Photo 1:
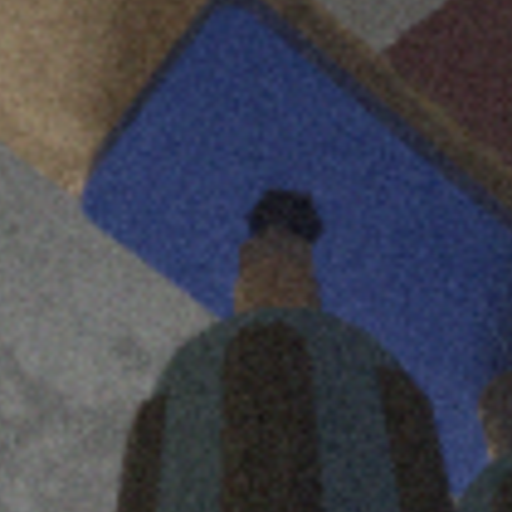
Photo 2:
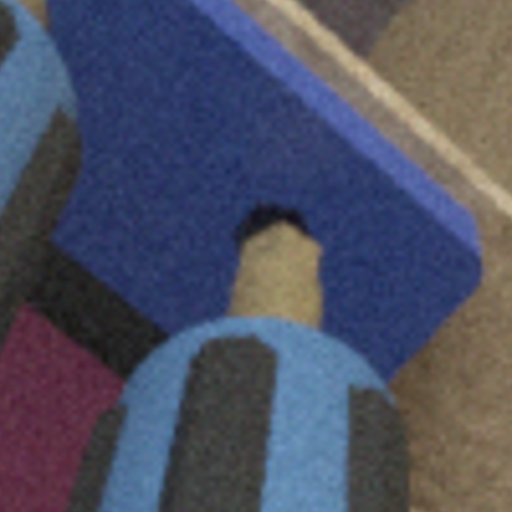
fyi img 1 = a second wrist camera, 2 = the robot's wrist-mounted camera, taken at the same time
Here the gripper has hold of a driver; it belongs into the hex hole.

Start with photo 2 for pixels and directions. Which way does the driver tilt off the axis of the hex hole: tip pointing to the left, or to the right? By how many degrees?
0 degrees
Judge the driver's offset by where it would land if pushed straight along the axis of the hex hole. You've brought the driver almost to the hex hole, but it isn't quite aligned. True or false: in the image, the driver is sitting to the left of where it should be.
False
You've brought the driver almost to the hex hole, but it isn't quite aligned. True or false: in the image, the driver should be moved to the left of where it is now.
True
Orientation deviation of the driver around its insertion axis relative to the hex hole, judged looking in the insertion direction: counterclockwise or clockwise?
clockwise
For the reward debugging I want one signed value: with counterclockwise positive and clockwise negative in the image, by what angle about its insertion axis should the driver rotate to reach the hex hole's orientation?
21°
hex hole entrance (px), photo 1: (285, 225)
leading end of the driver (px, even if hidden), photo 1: (275, 263)
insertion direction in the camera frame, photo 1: [-0.08, -0.53, 0.84]
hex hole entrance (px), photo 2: (273, 242)
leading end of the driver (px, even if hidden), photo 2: (281, 263)
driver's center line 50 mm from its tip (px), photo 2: (254, 479)
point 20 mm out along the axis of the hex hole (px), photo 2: (263, 310)
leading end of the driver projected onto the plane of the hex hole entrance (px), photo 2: (285, 232)
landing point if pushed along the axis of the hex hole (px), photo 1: (274, 234)
